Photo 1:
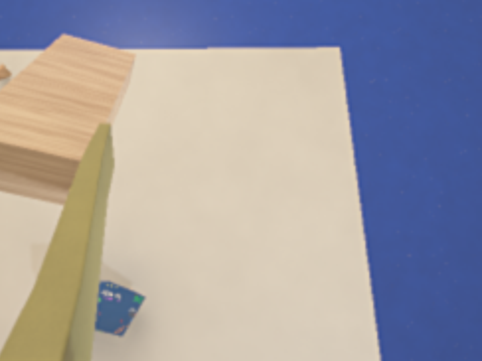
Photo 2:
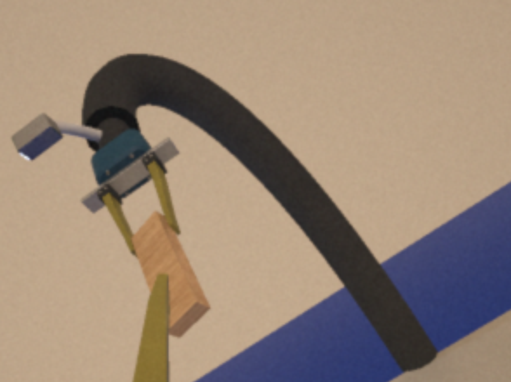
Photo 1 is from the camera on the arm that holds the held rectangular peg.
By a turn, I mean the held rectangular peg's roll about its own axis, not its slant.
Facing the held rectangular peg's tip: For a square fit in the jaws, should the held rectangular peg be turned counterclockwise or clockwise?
Clockwise

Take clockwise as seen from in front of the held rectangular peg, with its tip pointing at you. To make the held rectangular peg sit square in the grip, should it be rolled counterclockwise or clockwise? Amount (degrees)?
Clockwise, 16°

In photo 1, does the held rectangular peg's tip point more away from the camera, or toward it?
Away

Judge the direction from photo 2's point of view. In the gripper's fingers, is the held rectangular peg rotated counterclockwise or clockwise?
Counterclockwise
